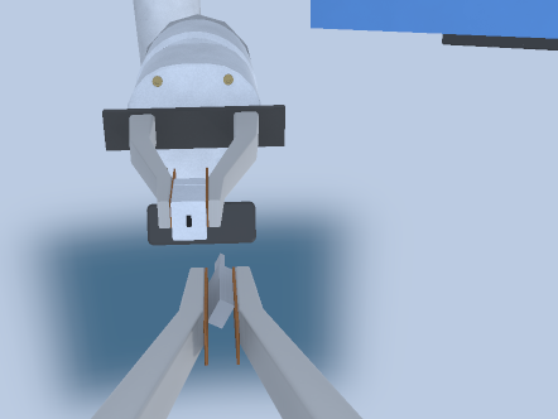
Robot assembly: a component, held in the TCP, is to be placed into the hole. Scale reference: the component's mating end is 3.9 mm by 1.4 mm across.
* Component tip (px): [219, 258]
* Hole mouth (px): [188, 221]
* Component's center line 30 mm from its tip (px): [220, 301]
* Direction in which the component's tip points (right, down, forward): [-0.01, -0.41, 0.91]
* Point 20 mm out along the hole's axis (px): [187, 245]
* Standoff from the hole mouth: 29.5 mm
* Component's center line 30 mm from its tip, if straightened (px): [221, 308]
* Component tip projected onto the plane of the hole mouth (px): [218, 220]

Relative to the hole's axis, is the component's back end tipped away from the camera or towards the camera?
Towards

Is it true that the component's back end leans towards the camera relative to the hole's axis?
Yes

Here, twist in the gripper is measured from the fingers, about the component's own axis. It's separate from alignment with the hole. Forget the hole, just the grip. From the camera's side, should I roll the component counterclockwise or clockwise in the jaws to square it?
counterclockwise

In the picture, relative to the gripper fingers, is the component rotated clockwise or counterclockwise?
It's rotated clockwise.

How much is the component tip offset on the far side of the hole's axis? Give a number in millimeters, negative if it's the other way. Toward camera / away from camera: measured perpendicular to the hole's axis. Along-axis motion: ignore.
-0.3

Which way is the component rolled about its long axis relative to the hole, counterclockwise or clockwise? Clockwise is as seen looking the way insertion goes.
Clockwise

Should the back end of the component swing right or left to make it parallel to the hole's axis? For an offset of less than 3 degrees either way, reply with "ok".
ok
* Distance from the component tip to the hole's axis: 10.1 mm
